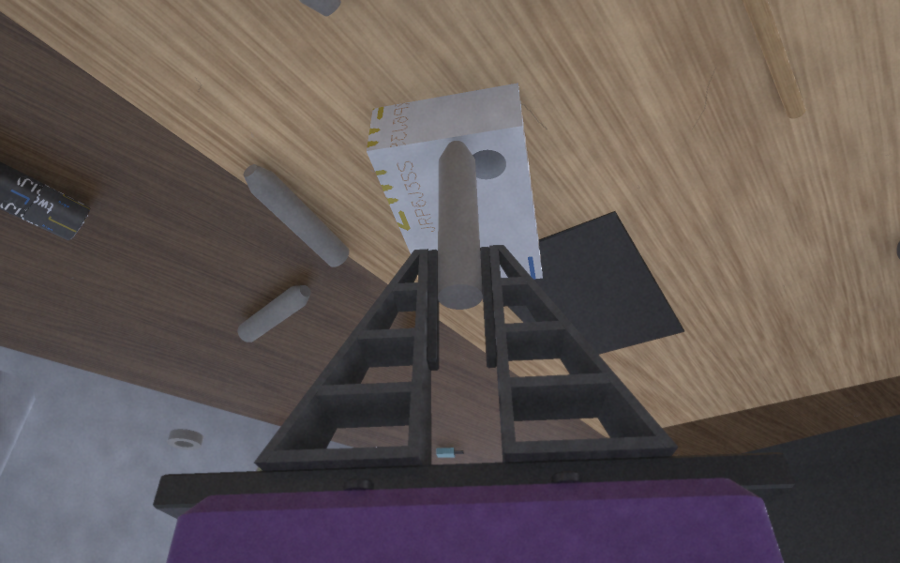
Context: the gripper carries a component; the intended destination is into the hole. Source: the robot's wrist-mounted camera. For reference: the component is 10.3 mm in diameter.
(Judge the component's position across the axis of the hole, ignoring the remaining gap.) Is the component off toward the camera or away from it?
toward
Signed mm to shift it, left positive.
-9 mm
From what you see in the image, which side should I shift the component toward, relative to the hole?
The right
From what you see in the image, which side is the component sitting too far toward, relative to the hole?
The left
